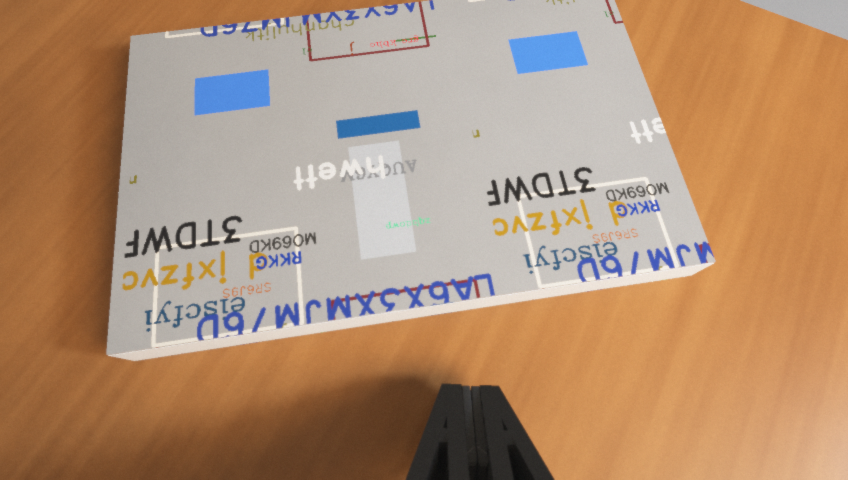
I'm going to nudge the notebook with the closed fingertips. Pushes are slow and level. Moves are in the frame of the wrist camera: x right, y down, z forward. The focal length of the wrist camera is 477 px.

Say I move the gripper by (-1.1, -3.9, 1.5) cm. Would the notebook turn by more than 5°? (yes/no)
no

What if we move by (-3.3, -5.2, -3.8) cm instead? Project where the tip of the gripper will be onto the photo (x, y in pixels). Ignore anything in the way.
(266, 143)
